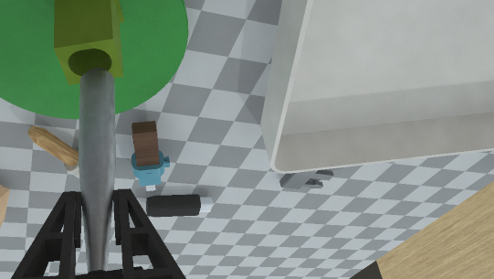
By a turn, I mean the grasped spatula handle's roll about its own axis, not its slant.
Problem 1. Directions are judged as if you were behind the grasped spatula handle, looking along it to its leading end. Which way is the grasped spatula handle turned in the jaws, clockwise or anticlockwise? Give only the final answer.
Anticlockwise
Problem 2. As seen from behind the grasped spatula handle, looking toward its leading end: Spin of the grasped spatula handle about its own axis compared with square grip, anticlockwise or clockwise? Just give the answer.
Anticlockwise
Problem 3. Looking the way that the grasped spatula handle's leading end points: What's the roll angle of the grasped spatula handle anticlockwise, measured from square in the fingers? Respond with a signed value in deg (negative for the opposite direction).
14
